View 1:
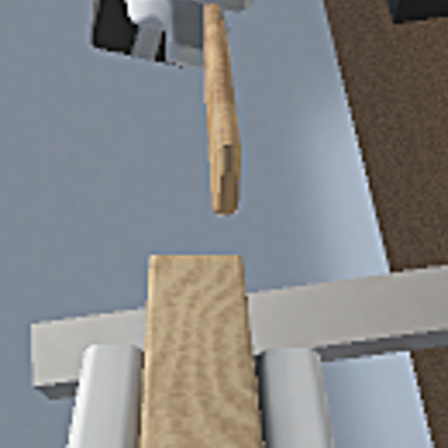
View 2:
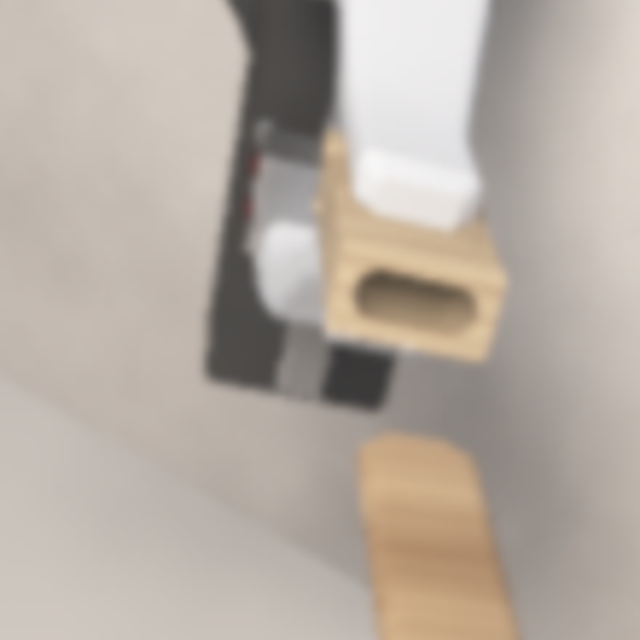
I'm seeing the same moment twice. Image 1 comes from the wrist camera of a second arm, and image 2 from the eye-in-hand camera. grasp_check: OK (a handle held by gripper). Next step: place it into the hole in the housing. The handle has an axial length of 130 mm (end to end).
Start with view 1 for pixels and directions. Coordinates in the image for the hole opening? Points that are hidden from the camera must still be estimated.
(196, 318)

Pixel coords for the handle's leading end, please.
(227, 194)

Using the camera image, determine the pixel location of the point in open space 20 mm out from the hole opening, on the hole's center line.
(193, 230)

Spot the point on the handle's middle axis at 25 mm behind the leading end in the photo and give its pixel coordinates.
(221, 121)

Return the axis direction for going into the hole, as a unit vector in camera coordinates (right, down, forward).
[-0.01, 0.55, -0.83]

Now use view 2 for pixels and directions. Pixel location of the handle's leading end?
(414, 447)

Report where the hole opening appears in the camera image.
(416, 303)

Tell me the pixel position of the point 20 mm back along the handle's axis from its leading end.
(432, 544)

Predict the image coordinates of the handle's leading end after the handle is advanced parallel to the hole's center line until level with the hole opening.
(394, 341)

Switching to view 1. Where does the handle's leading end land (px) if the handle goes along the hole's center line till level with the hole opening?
(238, 309)

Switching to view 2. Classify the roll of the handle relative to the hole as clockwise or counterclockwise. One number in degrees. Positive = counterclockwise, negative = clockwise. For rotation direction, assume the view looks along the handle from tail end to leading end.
2

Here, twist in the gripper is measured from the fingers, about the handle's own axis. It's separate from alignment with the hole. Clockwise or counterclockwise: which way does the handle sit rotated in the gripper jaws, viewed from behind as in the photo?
Clockwise

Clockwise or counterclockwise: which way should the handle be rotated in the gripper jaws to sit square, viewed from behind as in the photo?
Counterclockwise

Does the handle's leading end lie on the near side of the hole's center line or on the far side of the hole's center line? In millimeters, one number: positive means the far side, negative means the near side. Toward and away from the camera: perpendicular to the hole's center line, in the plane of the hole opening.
4.4

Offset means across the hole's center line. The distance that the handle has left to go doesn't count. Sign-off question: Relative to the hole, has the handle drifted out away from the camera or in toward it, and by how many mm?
Out away from the camera, 4.4 mm
